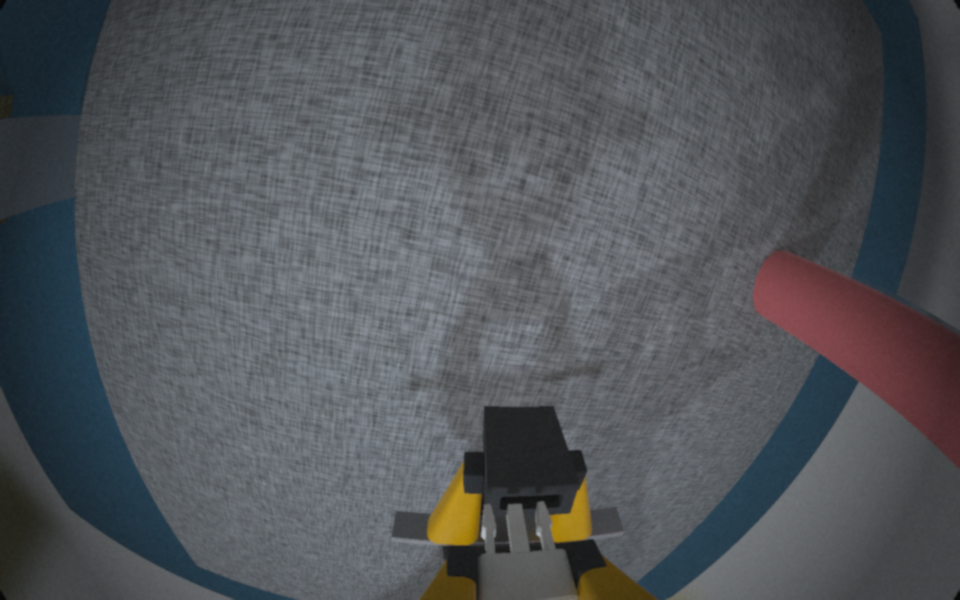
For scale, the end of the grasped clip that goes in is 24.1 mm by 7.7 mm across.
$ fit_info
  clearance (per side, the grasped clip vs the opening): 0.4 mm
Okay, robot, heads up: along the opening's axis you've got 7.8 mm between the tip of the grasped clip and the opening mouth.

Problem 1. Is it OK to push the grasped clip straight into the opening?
No. Move the grasped clip 7 mm right and 7 mm to the far side. Then guide it straight in.
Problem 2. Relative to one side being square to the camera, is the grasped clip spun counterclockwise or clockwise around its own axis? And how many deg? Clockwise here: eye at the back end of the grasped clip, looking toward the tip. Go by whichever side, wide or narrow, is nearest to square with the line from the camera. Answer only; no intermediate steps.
Clockwise, 10°
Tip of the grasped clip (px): (513, 509)
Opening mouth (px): (531, 502)
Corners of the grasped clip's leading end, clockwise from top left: (484, 504), (544, 501), (541, 514), (483, 517)
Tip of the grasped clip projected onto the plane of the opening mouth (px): (511, 494)
